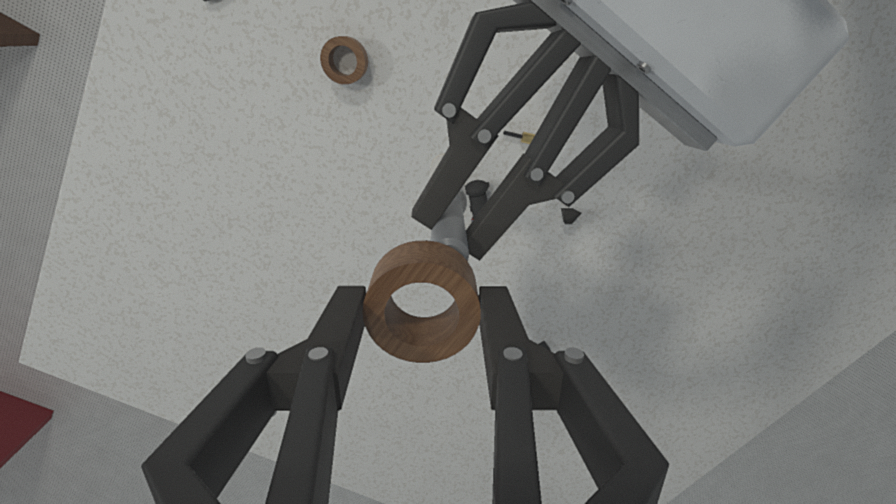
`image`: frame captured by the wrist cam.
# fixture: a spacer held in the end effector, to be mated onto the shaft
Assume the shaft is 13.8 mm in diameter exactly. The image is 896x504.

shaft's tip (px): (449,258)
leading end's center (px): (423,288)
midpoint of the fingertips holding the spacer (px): (422,301)
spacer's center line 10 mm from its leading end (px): (422,303)
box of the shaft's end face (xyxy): [434, 244, 463, 271]
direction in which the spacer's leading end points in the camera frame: [-0.01, -0.41, 0.91]
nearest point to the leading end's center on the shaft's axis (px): (449,260)
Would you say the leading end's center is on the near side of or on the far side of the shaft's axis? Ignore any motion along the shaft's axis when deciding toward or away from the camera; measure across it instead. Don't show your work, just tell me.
far side
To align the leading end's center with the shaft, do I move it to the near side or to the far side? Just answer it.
near side
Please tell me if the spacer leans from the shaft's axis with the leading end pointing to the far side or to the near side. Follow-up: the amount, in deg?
0°
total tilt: 0°
